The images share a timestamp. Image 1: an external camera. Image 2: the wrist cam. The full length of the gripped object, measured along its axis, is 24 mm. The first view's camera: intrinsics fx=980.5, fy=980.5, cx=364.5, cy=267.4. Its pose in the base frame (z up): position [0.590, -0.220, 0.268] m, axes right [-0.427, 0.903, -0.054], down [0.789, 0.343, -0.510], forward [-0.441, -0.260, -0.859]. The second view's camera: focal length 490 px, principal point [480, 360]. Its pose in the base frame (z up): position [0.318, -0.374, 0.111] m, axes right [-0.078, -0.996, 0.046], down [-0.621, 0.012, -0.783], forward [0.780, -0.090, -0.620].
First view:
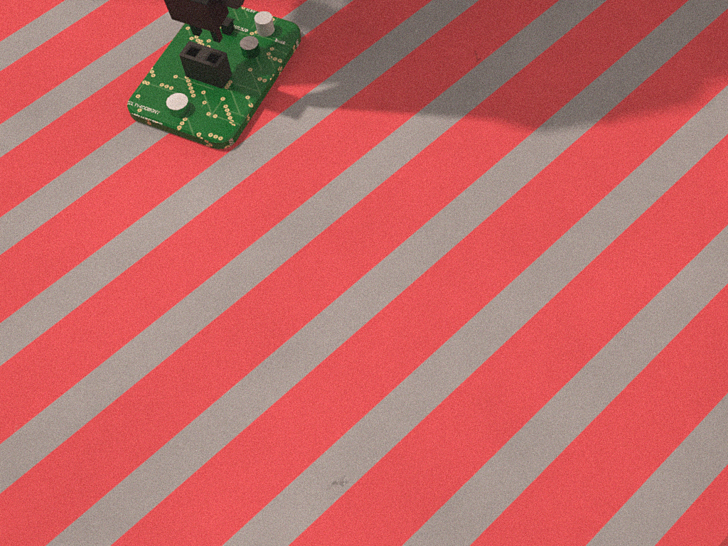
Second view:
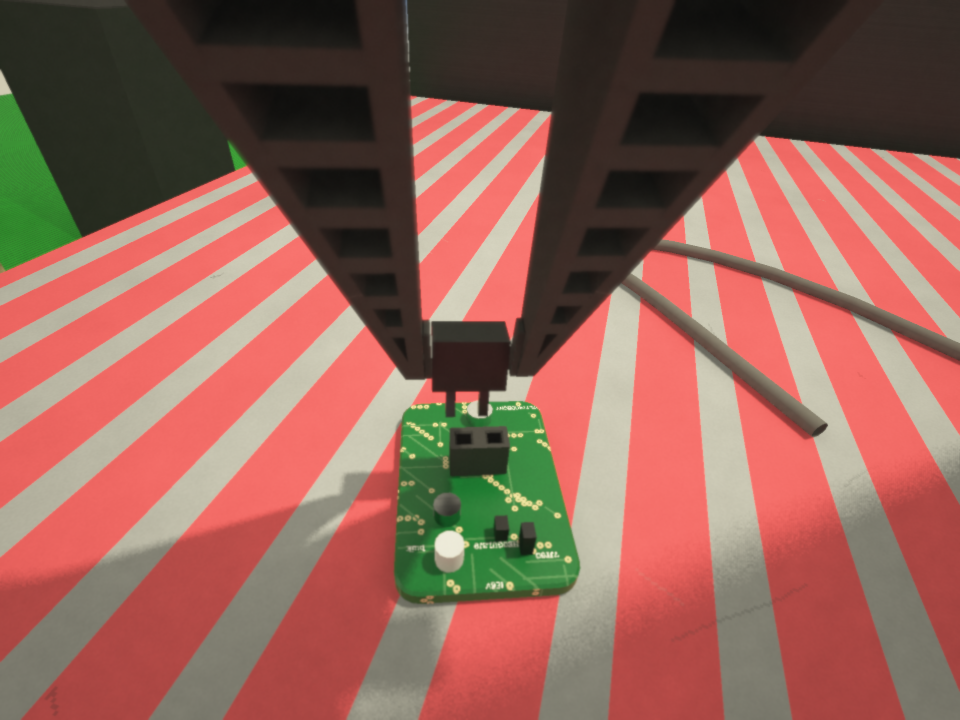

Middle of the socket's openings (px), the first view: [202, 54]
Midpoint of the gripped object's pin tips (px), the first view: [207, 36]
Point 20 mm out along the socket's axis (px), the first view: [190, 11]
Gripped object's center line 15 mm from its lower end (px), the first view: [196, 6]
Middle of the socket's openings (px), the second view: [479, 437]
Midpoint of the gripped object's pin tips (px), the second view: [466, 413]
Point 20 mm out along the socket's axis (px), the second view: [483, 378]
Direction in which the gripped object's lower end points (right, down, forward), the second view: [-0.05, 0.84, 0.55]
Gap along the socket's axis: 9.4 mm
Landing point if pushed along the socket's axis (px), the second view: [465, 439]
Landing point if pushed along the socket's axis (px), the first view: [213, 55]
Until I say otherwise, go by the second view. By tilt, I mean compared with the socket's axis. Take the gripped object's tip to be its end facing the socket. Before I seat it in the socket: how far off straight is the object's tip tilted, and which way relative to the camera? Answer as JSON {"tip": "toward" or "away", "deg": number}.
{"tip": "toward", "deg": 5.2}
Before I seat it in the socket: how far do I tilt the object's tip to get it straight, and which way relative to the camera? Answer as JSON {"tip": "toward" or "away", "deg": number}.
{"tip": "away", "deg": 5.2}
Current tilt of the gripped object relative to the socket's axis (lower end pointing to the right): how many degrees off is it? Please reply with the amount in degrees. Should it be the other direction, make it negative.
-0.1
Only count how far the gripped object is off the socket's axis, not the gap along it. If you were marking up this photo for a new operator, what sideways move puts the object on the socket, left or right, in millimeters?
Right, 3.6 mm
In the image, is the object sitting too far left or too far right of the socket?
Left
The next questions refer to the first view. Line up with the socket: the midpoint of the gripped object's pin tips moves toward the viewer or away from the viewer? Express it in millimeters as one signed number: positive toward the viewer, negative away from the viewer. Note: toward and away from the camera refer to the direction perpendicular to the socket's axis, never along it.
-1.8
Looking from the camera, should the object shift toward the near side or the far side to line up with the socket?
Far side
